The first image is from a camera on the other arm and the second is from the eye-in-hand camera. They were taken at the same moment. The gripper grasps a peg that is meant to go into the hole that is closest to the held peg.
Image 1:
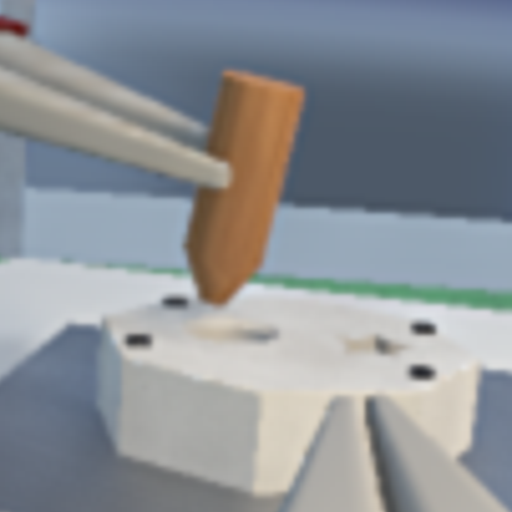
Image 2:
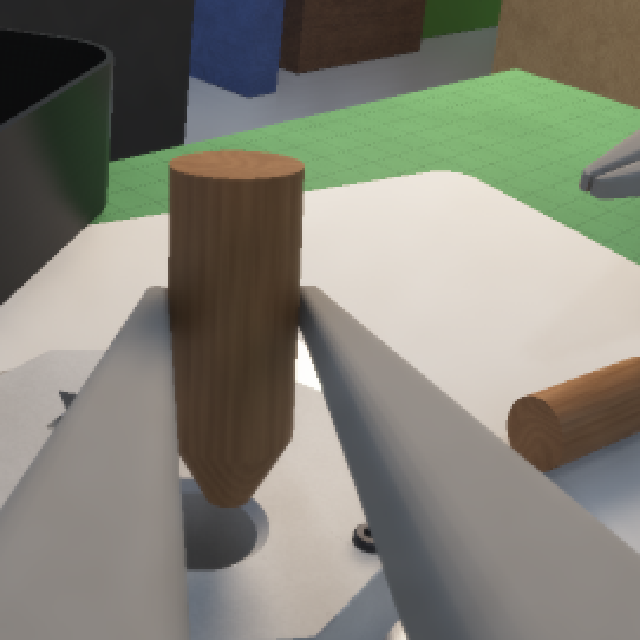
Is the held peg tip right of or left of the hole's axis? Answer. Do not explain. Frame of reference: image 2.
Right

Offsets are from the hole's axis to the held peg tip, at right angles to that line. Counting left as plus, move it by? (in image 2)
4.8 mm

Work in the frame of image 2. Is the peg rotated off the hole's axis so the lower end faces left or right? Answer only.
Right

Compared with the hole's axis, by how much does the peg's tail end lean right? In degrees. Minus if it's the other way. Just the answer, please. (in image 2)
-4.2

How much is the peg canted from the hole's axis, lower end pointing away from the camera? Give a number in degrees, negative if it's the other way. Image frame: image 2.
-8.1

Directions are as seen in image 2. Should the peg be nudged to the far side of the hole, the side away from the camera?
Yes

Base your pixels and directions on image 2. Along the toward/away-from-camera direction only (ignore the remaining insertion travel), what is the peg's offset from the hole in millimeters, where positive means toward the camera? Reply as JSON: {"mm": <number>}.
{"mm": 1.8}
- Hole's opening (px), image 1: (229, 329)
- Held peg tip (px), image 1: (212, 301)
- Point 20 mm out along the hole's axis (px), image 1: (236, 248)
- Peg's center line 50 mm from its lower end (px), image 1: (260, 96)
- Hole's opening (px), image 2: (195, 521)
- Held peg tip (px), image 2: (228, 497)
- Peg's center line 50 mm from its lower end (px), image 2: (236, 187)
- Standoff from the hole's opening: 7.2 mm
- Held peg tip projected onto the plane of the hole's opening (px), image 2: (223, 532)
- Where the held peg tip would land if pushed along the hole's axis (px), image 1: (210, 330)
